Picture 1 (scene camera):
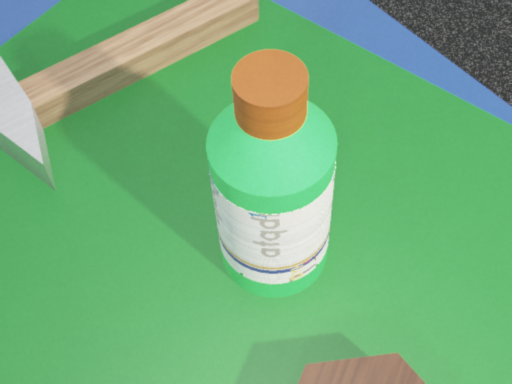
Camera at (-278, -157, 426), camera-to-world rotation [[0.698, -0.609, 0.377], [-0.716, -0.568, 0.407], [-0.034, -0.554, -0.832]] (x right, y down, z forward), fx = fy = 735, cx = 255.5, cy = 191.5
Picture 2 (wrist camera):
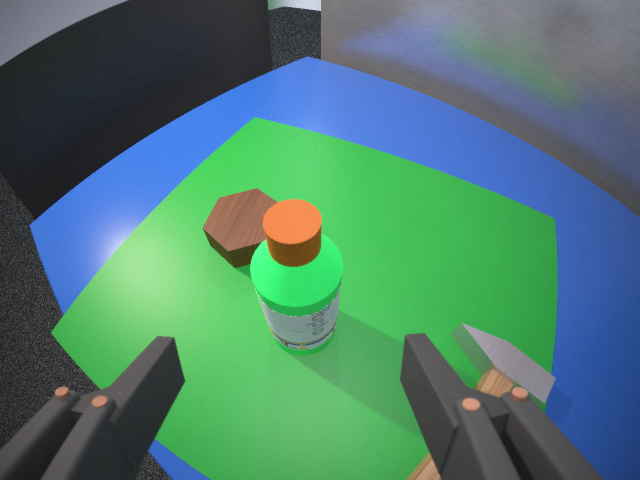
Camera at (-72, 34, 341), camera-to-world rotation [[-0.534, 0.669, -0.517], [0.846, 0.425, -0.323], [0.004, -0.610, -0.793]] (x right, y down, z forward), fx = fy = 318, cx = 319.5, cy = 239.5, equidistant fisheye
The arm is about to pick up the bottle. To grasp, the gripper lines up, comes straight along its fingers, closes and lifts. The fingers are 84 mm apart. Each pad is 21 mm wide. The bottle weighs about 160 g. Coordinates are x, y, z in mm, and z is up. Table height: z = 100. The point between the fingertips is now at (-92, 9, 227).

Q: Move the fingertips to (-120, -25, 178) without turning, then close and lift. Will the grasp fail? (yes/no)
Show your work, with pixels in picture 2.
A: Open fingertips: (204, 314) and (350, 313)
Their height above the table: 78 mm
Way in: clear.
The fingers overlap it by 8 mm from their tips.
They meet a corner or a slope.
That's too steep for friction to hold.
Answer: yes
